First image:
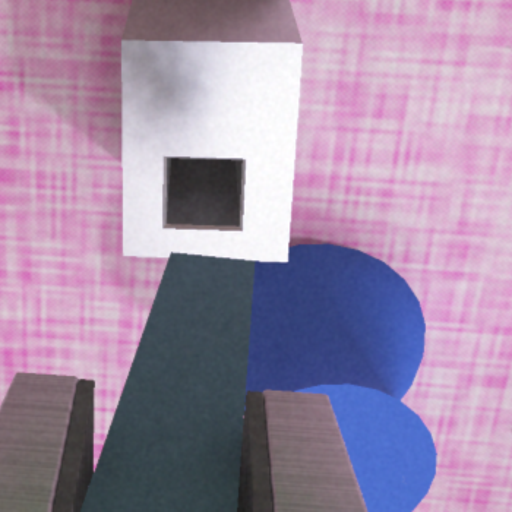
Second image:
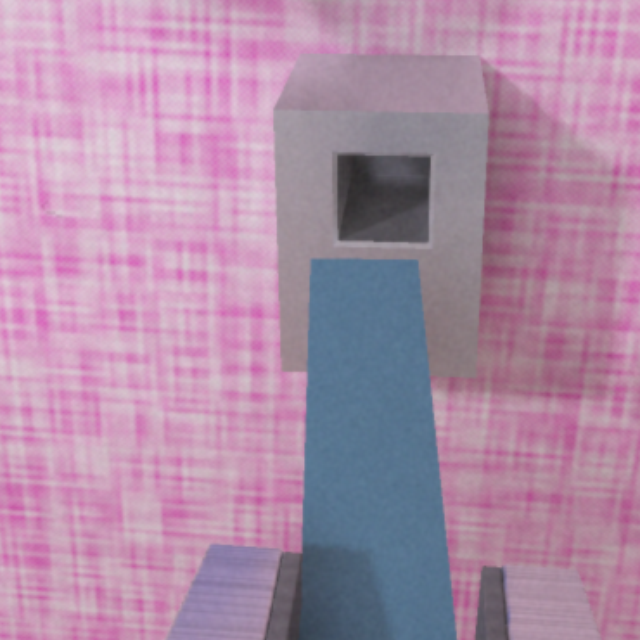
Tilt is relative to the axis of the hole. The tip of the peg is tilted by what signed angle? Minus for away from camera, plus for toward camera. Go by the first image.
-13°
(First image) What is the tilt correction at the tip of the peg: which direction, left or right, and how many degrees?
Left, 4°
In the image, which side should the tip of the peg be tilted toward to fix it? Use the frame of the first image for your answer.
Left
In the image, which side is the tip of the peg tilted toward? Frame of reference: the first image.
Right
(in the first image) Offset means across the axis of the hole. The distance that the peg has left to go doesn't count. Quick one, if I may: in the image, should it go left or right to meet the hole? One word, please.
left
